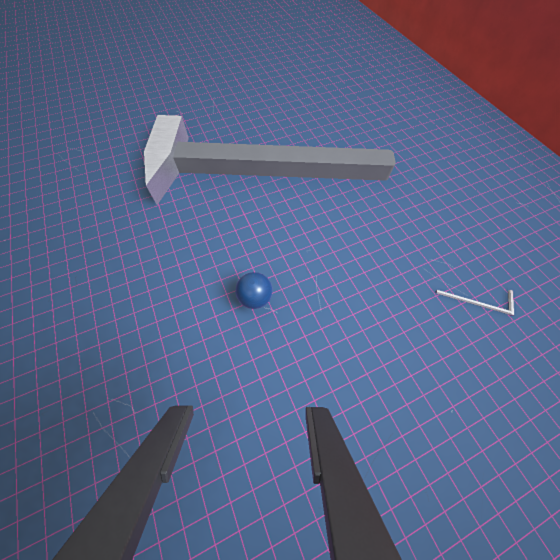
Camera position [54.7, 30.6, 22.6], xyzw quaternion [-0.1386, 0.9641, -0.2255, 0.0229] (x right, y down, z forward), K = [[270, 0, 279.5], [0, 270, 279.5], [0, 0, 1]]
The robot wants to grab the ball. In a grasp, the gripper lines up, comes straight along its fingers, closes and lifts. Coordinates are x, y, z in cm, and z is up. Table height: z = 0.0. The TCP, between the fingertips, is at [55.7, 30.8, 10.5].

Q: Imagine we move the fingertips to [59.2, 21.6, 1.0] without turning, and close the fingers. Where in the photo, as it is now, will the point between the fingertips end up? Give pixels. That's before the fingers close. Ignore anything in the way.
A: [254, 287]

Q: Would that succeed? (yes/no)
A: yes

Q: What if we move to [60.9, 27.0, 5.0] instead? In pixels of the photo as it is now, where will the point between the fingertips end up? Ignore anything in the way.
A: [200, 325]

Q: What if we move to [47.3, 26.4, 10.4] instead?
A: [461, 361]

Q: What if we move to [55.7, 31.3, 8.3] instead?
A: [250, 421]

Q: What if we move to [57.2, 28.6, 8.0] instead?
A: [239, 357]
